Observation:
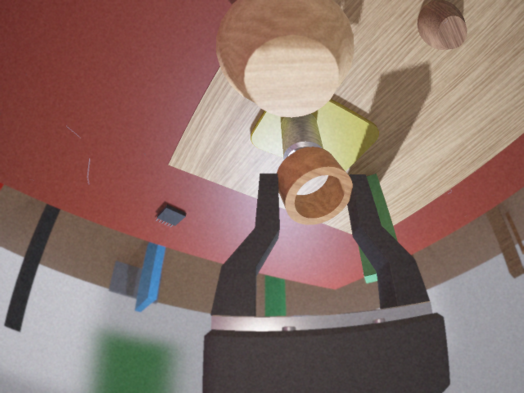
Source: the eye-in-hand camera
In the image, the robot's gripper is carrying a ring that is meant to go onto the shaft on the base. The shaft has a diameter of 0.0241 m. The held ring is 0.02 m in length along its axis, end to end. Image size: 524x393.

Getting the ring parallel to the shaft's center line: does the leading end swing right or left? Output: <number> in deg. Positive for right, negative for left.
14
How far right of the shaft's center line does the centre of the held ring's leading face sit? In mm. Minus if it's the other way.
0.0
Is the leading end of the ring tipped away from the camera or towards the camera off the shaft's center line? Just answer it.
Away
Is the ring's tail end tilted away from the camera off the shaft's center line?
No
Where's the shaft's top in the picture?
(304, 159)
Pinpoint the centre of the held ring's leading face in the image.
(306, 175)
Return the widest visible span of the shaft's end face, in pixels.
35 px
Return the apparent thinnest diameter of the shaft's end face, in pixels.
25 px
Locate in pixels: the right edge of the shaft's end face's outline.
(321, 157)
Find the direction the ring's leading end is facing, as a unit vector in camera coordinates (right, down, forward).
[-0.20, -0.60, 0.77]
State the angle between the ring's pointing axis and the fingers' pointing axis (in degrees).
23°
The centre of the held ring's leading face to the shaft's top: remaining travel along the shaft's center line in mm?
12.6 mm
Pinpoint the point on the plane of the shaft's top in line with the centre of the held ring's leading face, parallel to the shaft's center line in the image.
(304, 159)
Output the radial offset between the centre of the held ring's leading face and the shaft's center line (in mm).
0.4 mm
